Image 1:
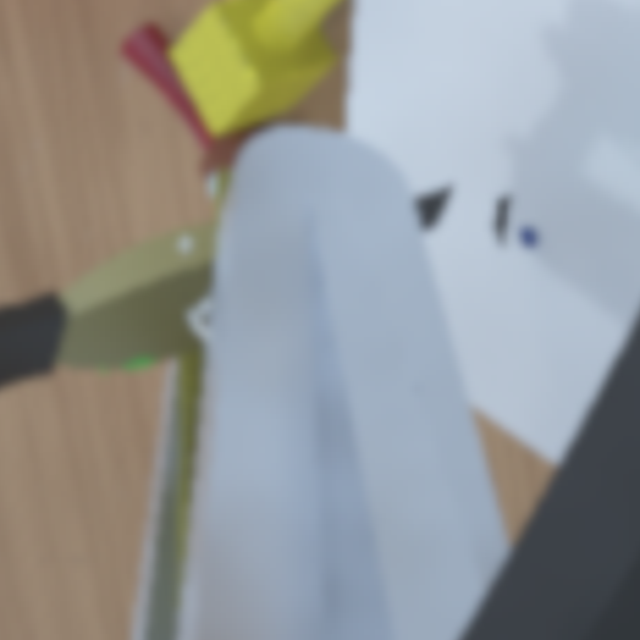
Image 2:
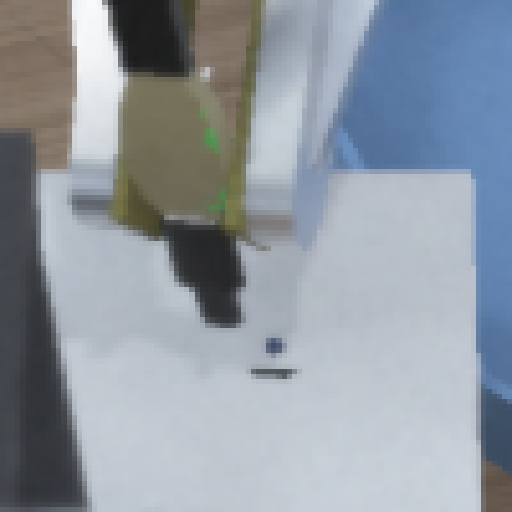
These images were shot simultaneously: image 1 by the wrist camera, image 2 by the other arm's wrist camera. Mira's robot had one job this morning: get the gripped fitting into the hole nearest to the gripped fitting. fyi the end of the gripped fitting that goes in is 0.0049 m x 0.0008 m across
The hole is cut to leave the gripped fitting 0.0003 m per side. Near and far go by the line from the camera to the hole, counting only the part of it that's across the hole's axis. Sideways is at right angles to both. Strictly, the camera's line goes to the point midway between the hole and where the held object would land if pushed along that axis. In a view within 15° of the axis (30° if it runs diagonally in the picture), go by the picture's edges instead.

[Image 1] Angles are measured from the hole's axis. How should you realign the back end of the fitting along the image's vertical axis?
Tilt it down

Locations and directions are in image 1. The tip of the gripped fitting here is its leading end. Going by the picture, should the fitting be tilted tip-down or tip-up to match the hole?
tip-up

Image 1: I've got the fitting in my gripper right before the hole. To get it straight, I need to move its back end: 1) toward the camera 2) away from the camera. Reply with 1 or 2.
2

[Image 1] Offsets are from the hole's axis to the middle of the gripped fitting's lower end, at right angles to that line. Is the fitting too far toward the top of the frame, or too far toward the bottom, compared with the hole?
Too far toward the top

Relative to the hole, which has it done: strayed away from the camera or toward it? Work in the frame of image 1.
toward

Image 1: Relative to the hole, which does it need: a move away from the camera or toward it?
away

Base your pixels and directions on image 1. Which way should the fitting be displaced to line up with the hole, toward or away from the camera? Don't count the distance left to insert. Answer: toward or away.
away
